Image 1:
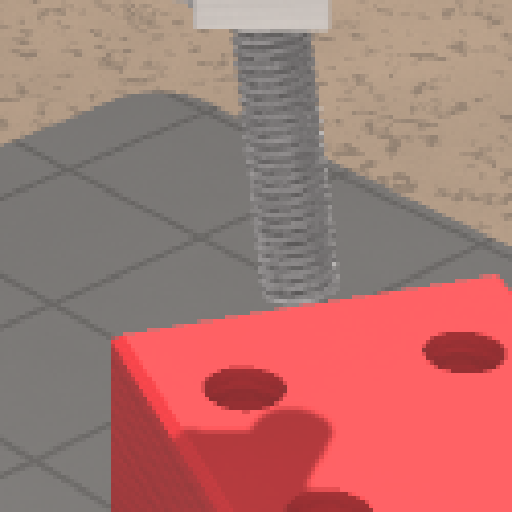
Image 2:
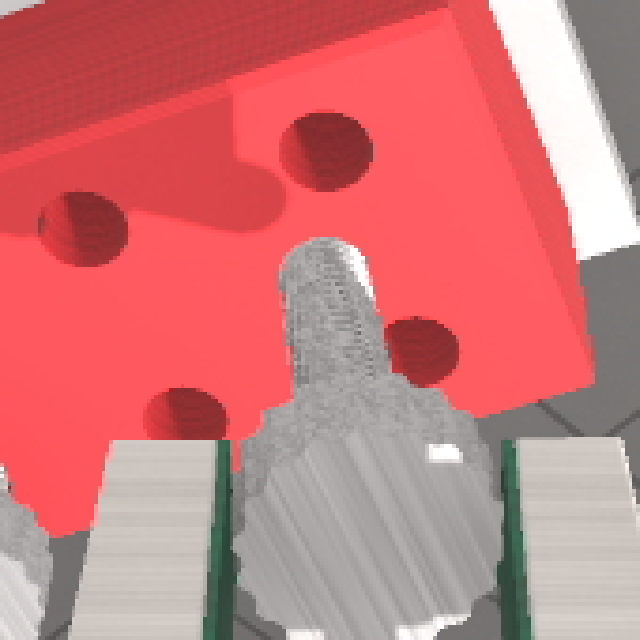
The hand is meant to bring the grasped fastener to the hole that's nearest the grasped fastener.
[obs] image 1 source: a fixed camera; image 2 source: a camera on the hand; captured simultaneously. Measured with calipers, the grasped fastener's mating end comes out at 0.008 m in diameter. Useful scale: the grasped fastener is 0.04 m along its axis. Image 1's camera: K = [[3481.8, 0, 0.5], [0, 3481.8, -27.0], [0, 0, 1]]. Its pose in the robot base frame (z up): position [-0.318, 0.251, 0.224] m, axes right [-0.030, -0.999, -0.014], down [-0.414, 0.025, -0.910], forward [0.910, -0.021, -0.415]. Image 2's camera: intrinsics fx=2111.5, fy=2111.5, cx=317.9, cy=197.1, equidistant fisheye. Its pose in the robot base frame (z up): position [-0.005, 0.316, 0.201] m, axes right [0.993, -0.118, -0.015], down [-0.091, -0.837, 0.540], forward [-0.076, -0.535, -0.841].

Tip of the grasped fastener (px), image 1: (300, 290)
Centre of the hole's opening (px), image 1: (244, 388)
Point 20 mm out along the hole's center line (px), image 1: (247, 212)
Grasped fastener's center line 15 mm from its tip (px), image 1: (284, 149)
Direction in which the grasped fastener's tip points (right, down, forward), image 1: [0.13, 0.94, 0.31]
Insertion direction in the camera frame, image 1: [0.01, 0.91, 0.41]
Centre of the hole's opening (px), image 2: (325, 152)
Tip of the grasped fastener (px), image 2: (323, 275)
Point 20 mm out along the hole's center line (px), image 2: (322, 281)
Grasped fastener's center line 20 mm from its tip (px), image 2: (344, 396)
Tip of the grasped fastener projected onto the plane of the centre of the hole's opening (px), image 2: (324, 202)
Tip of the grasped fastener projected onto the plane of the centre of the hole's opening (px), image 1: (297, 390)
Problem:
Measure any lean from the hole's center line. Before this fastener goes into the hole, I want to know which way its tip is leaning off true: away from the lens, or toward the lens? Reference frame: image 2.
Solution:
Away from the lens
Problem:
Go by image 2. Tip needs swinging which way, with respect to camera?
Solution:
Toward the camera.
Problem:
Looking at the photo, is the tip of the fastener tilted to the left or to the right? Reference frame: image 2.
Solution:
To the left.
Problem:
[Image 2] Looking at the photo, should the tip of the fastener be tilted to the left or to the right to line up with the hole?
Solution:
To the right.
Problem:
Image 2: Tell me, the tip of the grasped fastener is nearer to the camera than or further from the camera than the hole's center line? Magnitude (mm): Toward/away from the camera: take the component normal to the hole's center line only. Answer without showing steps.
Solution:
Further, 5.3 mm
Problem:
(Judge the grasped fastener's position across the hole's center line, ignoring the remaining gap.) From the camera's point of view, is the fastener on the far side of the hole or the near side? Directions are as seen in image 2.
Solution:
The far side
